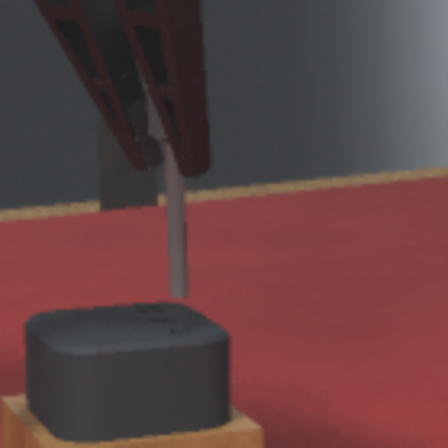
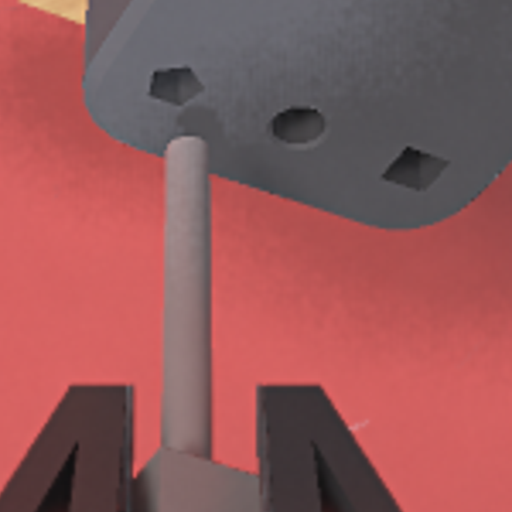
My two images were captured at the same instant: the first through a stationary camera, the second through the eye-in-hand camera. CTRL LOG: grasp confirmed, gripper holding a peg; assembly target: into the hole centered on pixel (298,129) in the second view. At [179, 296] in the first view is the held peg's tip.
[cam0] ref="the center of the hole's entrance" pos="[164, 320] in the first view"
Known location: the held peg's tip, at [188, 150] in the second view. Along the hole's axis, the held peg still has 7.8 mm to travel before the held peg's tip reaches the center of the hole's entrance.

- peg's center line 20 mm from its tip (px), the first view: [176, 209]
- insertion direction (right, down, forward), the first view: [-0.01, 0.99, 0.14]
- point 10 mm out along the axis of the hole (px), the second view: [305, 205]
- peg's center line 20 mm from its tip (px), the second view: [187, 318]
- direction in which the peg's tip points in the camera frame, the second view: [0.00, -0.64, 0.77]
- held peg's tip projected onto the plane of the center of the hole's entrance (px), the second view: [187, 91]
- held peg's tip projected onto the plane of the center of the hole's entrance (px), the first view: [180, 330]

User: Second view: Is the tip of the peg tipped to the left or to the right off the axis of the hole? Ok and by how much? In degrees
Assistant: 1° right

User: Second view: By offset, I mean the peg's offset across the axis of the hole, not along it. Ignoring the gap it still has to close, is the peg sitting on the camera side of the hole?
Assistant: Yes

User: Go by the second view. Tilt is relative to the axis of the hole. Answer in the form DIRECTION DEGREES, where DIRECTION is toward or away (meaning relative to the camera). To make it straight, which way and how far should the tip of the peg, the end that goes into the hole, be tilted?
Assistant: toward 3

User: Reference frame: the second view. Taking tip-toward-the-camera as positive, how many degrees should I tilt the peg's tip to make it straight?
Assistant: 3 degrees
